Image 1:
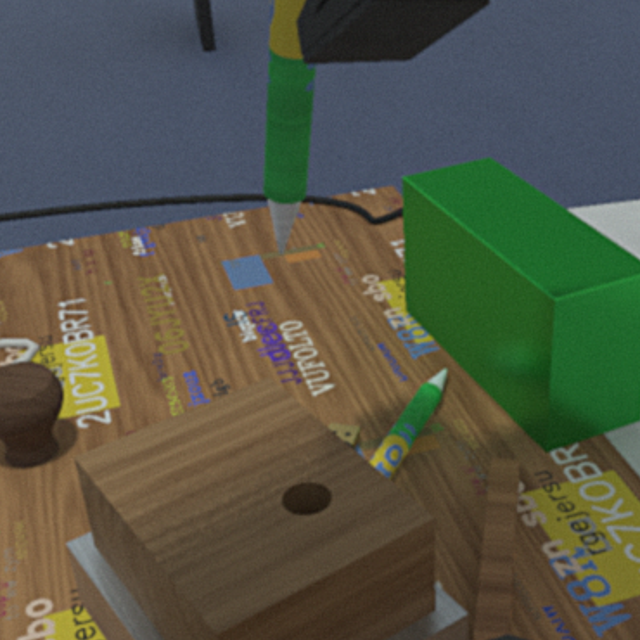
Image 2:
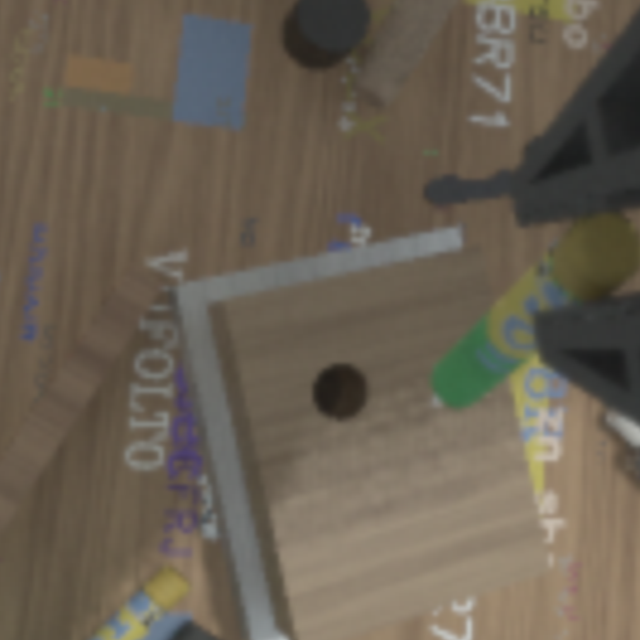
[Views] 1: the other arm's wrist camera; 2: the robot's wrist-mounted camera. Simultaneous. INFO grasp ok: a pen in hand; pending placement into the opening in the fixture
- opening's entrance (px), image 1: (306, 498)
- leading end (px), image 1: (281, 253)
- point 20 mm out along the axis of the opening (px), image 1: (301, 439)
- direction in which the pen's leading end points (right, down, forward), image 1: [-0.12, 0.72, 0.68]
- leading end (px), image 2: (434, 402)
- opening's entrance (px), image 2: (340, 391)
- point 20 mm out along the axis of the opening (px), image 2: (360, 394)
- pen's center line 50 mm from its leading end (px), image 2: (511, 333)
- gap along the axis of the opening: 75.1 mm
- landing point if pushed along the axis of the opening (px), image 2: (344, 391)
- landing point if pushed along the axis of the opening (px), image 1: (303, 499)

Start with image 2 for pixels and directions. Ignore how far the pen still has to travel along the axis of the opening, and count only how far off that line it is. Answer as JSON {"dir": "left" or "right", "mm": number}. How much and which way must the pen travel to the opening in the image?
{"dir": "left", "mm": 0.9}

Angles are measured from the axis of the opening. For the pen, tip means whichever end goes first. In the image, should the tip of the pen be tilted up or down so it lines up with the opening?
up

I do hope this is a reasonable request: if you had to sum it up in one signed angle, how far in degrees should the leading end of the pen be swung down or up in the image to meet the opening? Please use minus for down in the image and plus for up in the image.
+14°

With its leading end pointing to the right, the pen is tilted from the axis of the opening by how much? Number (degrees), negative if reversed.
+3

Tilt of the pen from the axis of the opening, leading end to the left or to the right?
right

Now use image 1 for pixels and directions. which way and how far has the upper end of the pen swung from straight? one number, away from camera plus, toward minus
-13°

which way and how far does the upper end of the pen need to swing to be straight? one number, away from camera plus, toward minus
+13°
